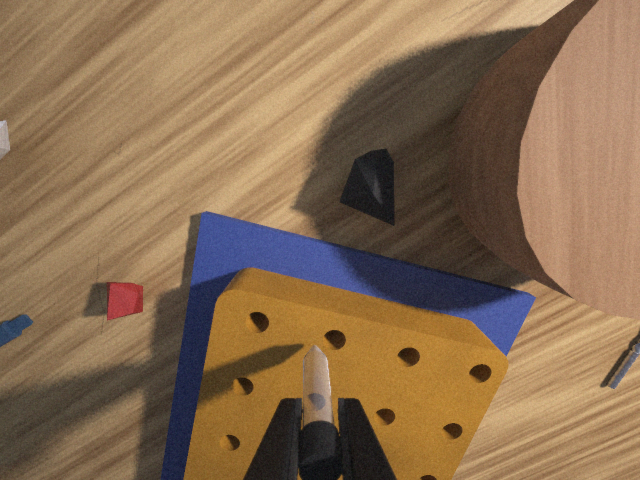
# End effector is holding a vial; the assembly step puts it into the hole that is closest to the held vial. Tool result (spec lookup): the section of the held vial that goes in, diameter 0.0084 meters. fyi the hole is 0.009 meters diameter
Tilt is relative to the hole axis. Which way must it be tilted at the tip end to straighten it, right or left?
right
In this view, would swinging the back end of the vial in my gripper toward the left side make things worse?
No
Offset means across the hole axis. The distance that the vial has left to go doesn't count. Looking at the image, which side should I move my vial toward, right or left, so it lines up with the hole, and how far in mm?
Right, 8 mm
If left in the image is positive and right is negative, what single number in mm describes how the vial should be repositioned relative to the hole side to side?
-8 mm
